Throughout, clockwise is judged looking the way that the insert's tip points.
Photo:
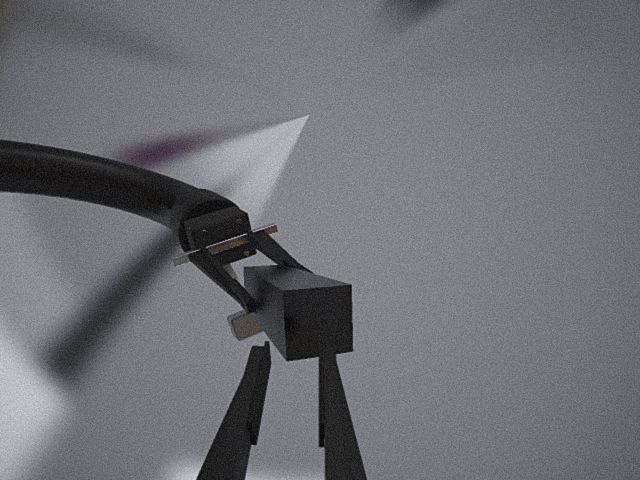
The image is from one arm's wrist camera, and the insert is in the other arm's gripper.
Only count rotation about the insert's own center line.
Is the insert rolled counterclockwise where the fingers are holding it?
yes
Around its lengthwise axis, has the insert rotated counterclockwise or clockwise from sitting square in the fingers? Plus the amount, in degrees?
counterclockwise, 16°
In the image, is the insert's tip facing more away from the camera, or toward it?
toward
